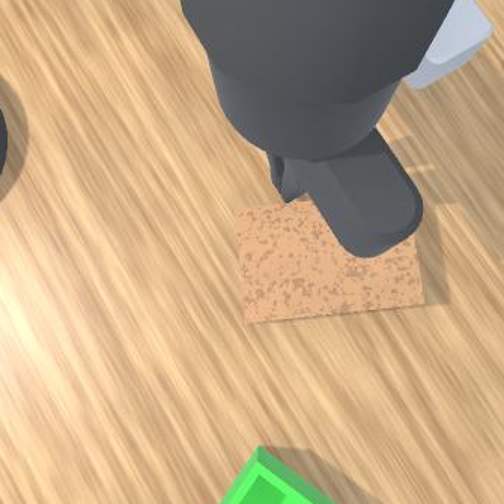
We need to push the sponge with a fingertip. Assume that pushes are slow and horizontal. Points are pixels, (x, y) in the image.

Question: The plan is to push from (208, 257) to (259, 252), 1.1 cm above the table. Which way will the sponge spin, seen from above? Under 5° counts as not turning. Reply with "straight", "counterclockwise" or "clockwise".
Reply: straight
